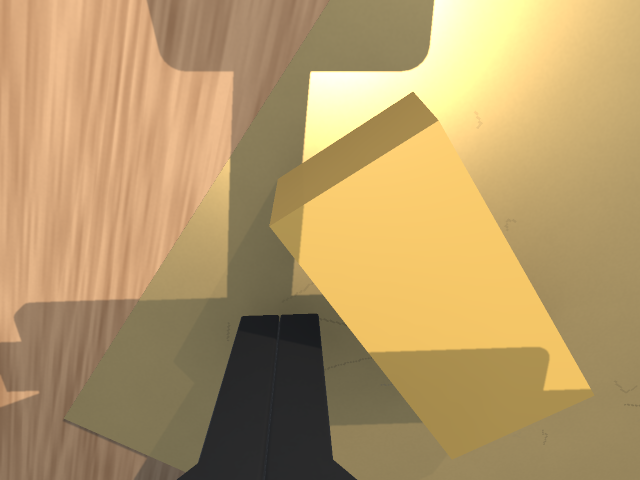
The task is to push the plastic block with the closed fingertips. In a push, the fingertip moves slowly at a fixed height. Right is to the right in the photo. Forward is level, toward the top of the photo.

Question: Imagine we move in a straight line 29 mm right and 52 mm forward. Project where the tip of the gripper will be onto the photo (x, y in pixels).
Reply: (421, 138)

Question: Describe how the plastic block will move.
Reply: It slides, and turns clockwise by about 45° (seen from above).
